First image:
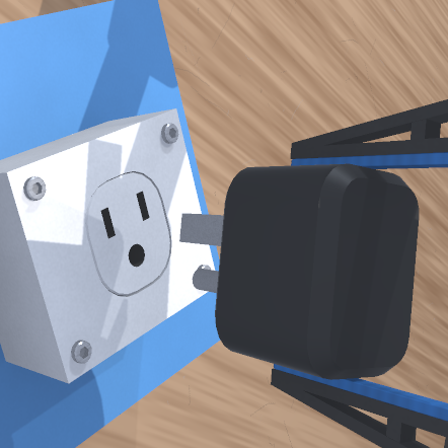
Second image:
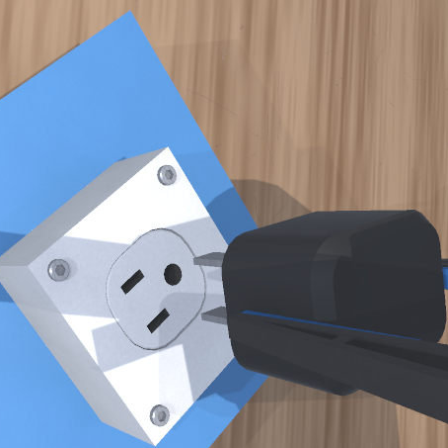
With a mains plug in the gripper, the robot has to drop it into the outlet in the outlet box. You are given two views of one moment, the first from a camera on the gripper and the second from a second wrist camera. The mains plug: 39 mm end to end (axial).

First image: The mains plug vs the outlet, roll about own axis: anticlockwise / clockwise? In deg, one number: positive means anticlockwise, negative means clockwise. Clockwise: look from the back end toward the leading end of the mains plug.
-24.6
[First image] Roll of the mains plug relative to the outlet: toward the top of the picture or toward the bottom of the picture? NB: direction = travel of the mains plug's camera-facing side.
up
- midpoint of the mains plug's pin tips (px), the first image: (200, 252)
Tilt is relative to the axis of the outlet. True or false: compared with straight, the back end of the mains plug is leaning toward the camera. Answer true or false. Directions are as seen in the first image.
true
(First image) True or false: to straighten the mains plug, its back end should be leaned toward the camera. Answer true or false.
false
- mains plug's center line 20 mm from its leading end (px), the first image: (277, 262)
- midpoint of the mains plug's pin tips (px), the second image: (222, 280)
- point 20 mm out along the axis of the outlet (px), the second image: (211, 291)
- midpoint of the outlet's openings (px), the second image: (158, 288)
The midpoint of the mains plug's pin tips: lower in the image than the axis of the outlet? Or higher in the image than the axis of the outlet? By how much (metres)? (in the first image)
0.0037 m lower
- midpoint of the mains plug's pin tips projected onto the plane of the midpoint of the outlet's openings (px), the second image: (168, 278)
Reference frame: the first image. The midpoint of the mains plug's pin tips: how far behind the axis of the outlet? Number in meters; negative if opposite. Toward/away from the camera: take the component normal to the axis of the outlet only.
0.0017
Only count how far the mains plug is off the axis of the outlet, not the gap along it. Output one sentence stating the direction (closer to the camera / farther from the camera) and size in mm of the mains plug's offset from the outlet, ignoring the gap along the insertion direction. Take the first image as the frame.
The mains plug is 1.7 mm farther from the camera.
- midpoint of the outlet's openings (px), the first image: (131, 233)
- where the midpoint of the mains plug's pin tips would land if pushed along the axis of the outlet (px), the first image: (135, 248)
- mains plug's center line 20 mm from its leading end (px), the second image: (297, 289)
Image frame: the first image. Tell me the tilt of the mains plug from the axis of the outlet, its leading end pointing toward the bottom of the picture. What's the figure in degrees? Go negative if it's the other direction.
-2.7
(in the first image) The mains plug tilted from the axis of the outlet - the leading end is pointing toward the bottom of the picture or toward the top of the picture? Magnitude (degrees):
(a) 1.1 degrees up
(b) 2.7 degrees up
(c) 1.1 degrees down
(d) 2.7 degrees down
b
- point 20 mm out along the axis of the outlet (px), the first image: (195, 235)
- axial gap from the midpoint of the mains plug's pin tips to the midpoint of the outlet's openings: 0.0203 m
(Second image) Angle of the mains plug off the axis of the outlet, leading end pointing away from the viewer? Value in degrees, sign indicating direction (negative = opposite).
-4.1
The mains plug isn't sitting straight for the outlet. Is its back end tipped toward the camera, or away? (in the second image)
Away
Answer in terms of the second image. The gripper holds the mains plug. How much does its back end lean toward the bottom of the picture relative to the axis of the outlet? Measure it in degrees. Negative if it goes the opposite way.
3.8
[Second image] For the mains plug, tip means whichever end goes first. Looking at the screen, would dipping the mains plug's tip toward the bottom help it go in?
Yes
